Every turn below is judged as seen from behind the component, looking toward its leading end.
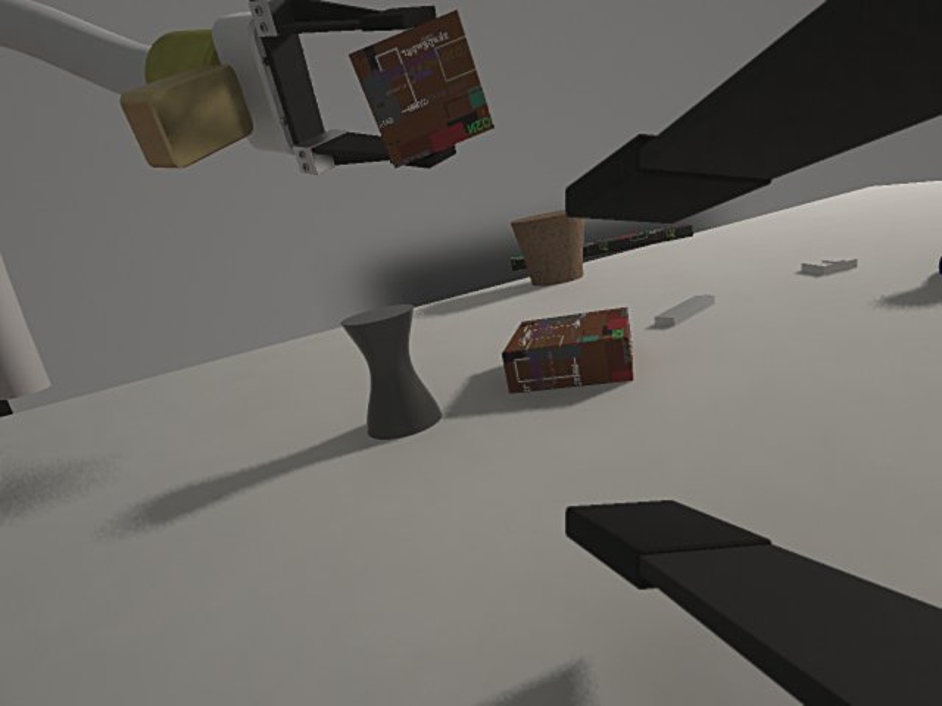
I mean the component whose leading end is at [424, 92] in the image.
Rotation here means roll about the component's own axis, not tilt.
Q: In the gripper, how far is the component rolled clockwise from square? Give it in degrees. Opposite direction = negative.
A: 11
